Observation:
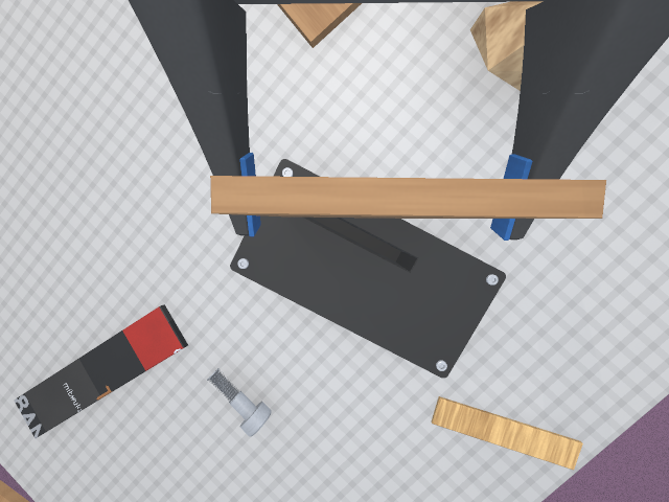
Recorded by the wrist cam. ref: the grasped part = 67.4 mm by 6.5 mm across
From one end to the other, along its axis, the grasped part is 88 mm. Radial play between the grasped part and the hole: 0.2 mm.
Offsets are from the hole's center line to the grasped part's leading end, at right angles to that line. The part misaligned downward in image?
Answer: No
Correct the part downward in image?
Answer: Yes
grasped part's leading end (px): (358, 210)
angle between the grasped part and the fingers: 69°
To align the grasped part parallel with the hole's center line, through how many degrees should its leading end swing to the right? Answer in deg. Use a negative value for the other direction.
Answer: 1
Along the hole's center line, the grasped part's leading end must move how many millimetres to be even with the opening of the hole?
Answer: Hard to tell from nearly end-on: about 0 to 11 mm. A look from the side would help.
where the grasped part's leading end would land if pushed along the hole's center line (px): (358, 210)
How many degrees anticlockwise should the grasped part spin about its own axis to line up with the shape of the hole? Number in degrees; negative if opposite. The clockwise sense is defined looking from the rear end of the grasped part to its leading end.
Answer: -27
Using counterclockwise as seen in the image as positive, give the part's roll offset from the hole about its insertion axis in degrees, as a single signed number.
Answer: 27
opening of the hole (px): (348, 231)
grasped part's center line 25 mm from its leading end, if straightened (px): (363, 208)
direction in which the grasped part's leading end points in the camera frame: [0.02, -0.11, 0.99]
